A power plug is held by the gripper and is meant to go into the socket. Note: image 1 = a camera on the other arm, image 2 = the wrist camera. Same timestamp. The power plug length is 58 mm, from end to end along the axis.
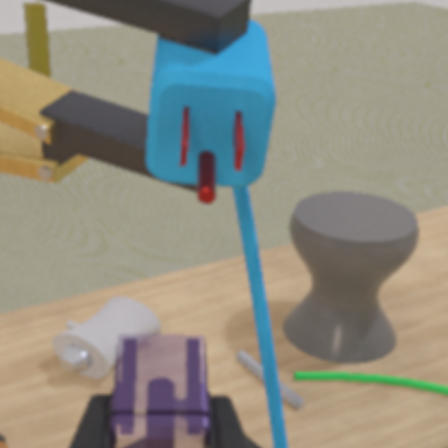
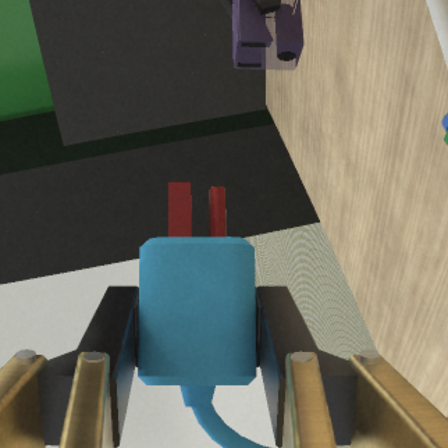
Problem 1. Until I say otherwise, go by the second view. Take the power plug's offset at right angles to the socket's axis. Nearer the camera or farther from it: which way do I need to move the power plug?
Nearer the camera.
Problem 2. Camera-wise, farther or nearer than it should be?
Farther
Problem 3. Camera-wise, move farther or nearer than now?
Nearer
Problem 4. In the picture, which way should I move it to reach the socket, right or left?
right
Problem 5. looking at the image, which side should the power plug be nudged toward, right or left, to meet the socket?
right
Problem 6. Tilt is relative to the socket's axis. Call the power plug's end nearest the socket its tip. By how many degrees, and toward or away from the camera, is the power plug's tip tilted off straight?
2 degrees, toward the camera.
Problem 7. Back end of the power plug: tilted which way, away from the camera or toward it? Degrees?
Away from the camera, 2°
